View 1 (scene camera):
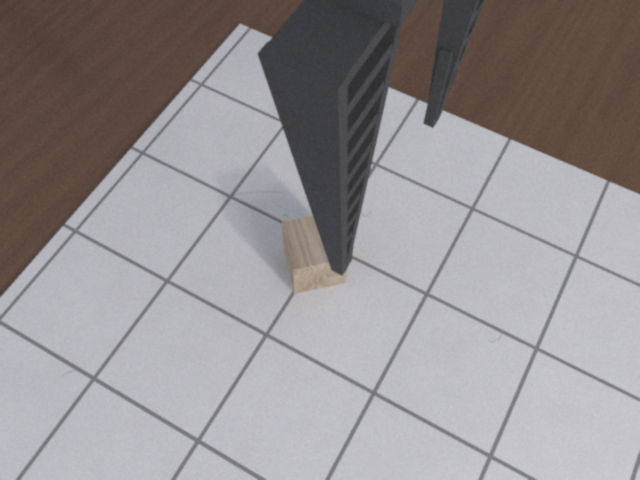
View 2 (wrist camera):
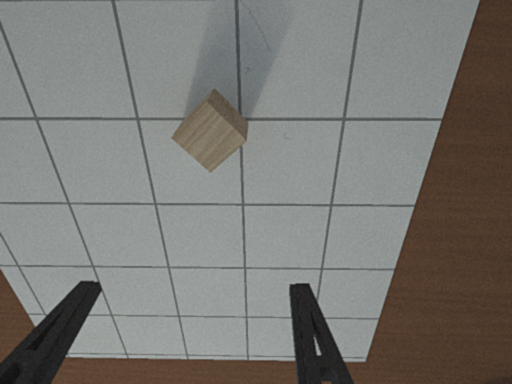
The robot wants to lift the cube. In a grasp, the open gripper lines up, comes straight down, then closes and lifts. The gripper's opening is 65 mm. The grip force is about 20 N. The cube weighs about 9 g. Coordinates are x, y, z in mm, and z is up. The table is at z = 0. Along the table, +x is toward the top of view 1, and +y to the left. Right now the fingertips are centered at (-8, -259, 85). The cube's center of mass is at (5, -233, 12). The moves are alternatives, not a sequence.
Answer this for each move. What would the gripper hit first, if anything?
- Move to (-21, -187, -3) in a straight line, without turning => The cube
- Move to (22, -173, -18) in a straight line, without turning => The table
